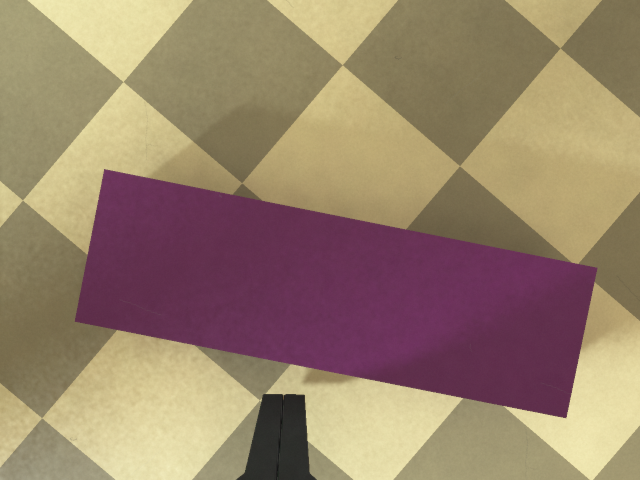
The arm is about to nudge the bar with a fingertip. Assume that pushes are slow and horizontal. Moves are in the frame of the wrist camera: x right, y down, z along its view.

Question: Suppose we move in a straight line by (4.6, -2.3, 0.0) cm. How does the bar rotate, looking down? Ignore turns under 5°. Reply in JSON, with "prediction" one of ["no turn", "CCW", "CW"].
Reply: {"prediction": "CCW"}
